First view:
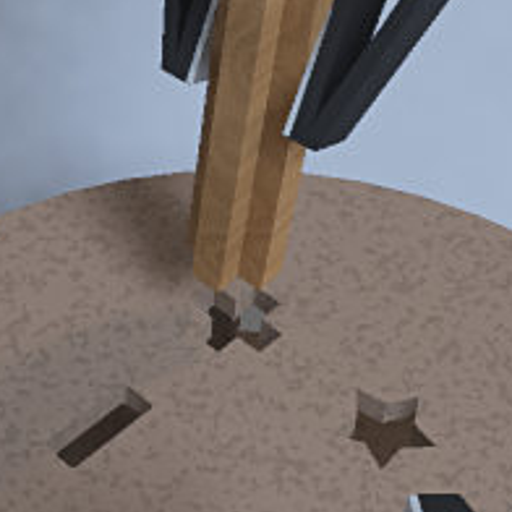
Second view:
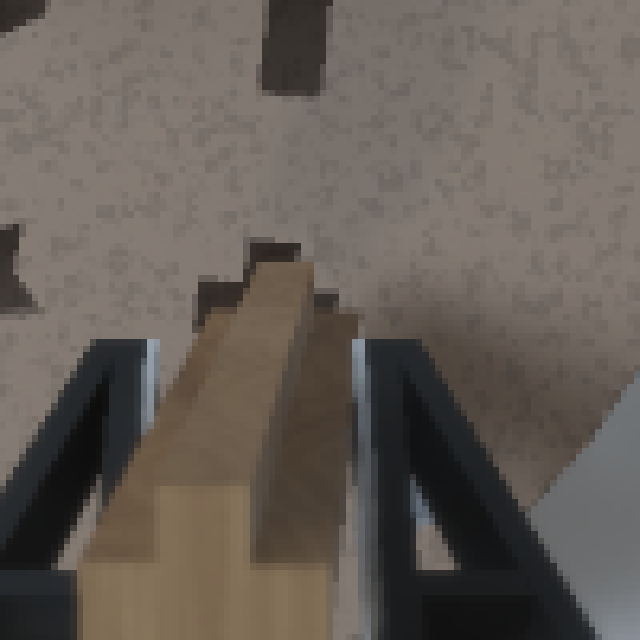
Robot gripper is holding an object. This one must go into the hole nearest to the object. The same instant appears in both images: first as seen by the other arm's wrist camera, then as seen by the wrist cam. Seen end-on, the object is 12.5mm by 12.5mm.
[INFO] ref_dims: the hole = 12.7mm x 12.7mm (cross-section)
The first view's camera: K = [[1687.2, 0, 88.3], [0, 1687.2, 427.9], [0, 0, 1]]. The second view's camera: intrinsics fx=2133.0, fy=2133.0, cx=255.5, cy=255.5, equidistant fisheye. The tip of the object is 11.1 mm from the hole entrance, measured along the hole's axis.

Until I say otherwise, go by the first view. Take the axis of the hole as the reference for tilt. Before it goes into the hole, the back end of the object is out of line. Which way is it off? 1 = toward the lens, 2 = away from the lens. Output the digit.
1

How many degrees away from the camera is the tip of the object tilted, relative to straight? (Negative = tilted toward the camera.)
2.7°

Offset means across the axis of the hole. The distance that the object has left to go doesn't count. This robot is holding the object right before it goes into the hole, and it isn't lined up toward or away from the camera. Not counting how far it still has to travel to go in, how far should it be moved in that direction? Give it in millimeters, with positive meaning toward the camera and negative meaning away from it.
+0.9 mm

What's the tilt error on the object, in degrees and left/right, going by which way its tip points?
2.9° left

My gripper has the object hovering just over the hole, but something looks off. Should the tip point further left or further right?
Further right.

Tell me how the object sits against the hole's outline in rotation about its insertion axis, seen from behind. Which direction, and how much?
Counterclockwise, 6.0 degrees

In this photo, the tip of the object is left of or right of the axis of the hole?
Left

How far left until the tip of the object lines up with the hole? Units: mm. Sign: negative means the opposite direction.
-1.2
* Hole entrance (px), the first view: (236, 318)
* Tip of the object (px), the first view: (233, 256)
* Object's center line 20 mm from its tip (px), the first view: (251, 151)
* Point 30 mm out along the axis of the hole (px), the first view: (252, 158)
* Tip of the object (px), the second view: (286, 337)
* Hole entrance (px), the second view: (267, 312)
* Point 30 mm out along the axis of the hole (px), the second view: (269, 385)
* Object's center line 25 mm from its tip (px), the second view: (267, 400)
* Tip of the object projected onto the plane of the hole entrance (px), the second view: (284, 313)
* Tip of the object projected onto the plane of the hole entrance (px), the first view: (228, 312)

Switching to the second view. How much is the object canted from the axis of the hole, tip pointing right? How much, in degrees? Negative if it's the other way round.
3.9

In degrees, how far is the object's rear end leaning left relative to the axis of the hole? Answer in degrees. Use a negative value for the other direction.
3.9

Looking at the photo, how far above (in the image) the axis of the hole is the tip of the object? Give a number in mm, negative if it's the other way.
-0.1
